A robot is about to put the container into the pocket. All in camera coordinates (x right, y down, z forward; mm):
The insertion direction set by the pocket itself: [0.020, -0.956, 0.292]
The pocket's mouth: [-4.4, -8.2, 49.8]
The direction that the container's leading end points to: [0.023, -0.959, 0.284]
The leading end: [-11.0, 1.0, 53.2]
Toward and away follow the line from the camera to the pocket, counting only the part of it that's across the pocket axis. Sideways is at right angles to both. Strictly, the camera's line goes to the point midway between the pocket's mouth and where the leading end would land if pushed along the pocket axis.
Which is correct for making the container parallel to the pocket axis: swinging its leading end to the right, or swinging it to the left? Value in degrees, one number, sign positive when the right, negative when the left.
0
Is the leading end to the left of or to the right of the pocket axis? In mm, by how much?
5.4 mm left
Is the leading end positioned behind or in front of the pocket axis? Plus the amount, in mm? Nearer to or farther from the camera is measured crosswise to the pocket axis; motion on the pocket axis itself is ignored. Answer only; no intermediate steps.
6.9 mm behind
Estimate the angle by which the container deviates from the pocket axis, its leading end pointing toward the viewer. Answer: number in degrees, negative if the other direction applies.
1
